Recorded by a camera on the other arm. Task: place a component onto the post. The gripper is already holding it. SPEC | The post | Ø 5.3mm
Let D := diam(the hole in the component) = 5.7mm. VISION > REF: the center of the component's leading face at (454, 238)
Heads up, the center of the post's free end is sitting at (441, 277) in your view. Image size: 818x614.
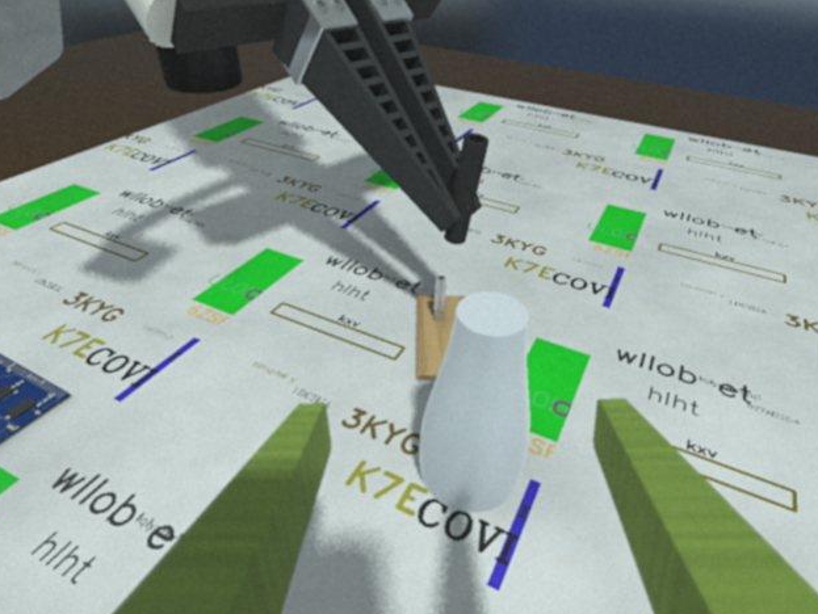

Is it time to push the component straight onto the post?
Not yet. Swing the component's top 6 degrees left and 5 degrees farther from the camera, pivoting on its leading end. Shift the component 4.7 mm left and 2.7 mm farther from the camera. Then guide it straight on.

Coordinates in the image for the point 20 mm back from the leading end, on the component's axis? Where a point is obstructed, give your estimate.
(463, 197)

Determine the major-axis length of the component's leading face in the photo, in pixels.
22

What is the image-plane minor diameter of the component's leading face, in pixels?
13

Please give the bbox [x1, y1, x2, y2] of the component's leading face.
[443, 231, 465, 245]

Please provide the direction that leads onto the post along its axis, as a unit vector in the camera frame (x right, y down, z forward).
[-0.04, 0.77, 0.64]

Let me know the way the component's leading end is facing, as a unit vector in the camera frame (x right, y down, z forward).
[-0.15, 0.70, 0.70]

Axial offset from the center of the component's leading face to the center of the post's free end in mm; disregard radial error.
22.4 mm

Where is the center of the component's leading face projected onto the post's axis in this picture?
(444, 234)

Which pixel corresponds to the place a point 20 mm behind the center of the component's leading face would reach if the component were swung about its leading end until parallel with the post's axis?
(458, 194)

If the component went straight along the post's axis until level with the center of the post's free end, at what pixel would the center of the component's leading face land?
(451, 281)
